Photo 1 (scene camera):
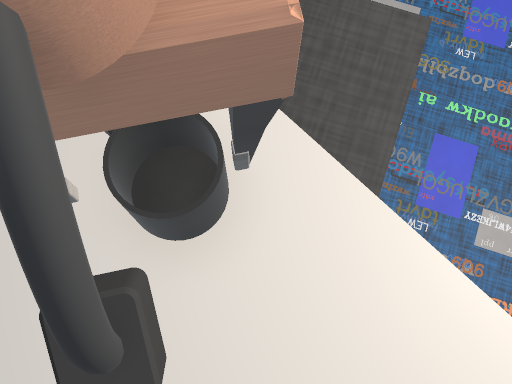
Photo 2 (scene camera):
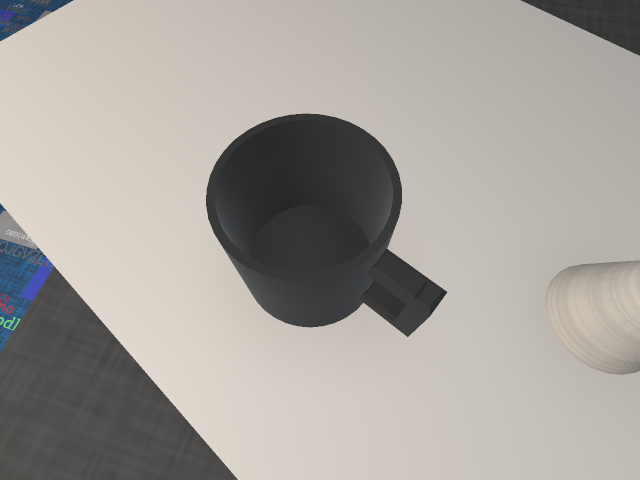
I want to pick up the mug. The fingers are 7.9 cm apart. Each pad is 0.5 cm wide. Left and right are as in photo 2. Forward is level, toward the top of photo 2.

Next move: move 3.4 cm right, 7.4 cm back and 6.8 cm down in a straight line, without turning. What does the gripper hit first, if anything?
Nothing
